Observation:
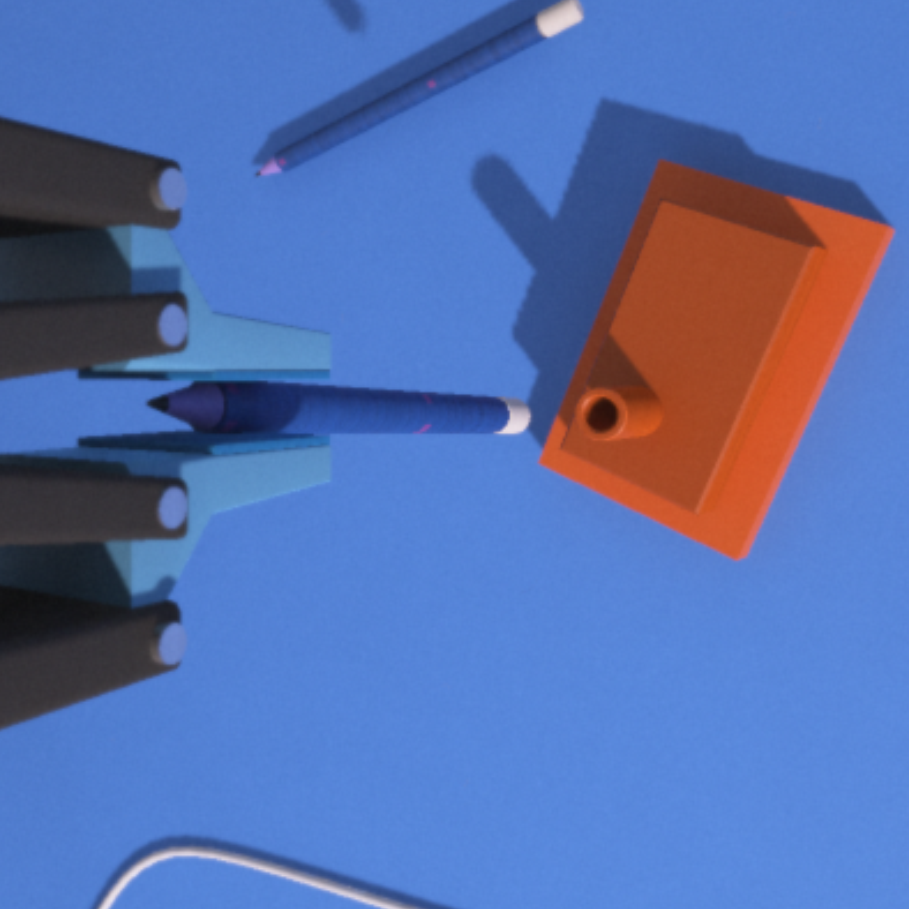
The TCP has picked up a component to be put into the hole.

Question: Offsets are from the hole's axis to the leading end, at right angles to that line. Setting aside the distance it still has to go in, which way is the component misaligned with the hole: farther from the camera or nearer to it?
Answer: Farther

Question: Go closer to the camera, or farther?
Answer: Closer.

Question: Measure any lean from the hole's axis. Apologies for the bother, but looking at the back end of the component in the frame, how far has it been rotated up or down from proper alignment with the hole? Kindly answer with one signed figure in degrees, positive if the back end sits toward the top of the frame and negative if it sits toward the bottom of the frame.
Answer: +2°

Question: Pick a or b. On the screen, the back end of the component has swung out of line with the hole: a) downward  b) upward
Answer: b

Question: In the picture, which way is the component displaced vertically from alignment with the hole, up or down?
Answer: Up

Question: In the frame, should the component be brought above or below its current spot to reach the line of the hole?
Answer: Below

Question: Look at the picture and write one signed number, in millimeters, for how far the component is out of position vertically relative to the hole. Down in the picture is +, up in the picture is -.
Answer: -1 mm

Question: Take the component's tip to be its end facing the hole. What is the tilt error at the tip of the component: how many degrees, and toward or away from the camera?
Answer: 3° away from the camera

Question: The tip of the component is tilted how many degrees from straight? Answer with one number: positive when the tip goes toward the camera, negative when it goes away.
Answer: -3°

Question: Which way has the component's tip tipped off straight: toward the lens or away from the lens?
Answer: Away from the lens, by 3°.
